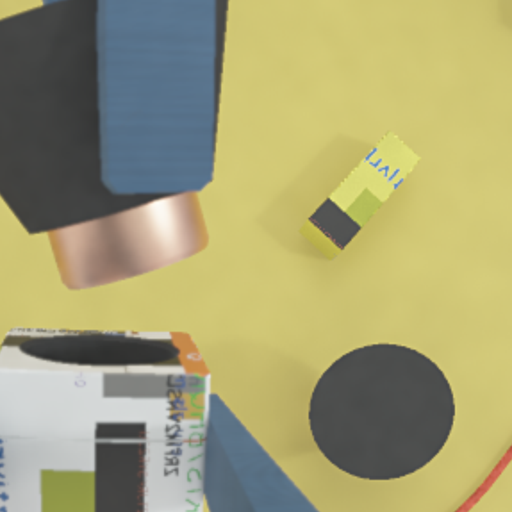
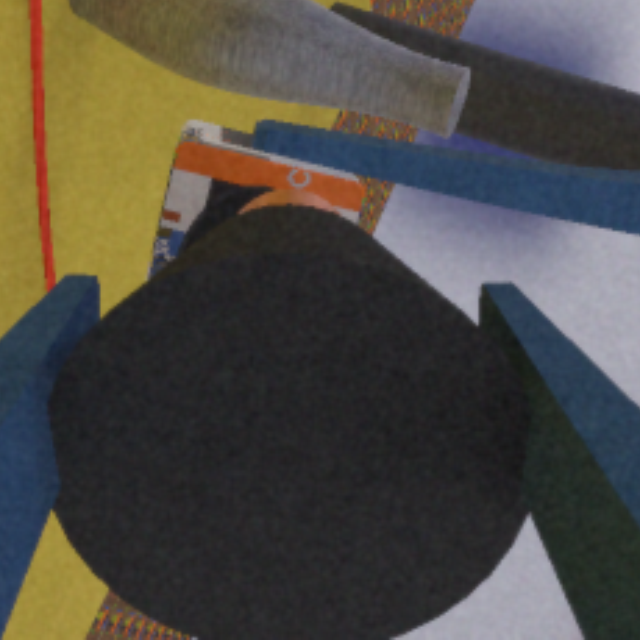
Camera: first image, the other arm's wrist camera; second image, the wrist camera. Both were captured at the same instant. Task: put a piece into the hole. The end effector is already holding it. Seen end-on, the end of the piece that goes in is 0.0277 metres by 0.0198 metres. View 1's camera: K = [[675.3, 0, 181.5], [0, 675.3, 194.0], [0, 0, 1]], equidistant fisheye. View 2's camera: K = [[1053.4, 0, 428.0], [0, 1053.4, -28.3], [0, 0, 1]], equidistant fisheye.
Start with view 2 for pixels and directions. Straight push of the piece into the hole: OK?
No. Swing the piece's rear end 4° right and 17° up in the image, pivoting on its tip. Twist it 14° clockwise, as seen from its rear end. Shift the piece 5.6 mm left and 5.3 mm down in the image. Then slide it straight in.
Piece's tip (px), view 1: (138, 266)
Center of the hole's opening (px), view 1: (99, 349)
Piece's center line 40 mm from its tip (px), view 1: (76, 47)
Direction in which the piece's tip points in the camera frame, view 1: [0.27, 0.96, 0.07]
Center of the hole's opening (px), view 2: (245, 280)
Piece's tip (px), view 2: (289, 273)
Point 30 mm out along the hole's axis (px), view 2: (253, 342)
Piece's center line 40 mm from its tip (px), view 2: (290, 474)
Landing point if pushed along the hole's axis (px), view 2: (281, 246)
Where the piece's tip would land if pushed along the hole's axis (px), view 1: (135, 355)
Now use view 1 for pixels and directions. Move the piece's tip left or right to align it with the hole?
Left
